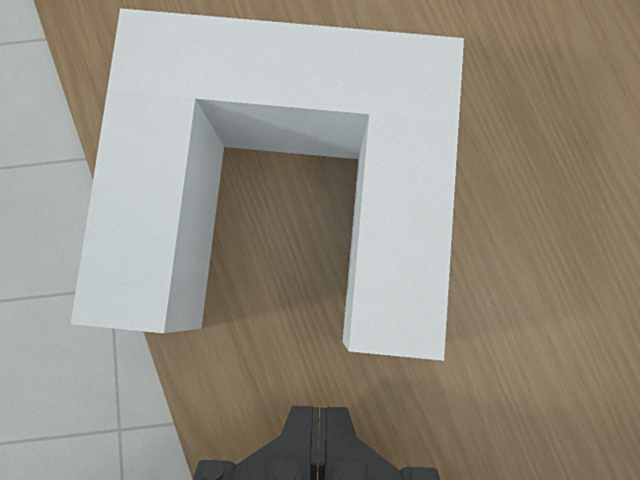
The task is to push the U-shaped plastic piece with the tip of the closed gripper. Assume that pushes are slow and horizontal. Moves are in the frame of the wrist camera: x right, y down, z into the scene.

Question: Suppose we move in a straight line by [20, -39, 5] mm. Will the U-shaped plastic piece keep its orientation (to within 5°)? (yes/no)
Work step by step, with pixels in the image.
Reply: The push goes from [319, 422] to [399, 263].
In the image, it goes mostly up.
The center of mass is at [282, 172]. Projected to the push's height, it's at [284, 177].
The push's line passes right of the center of mass.
Pushing up, right of the center of mass, turns it counterclockwise.
Answer: no

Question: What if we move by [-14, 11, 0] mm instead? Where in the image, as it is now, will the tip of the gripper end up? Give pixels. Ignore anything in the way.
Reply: [263, 468]
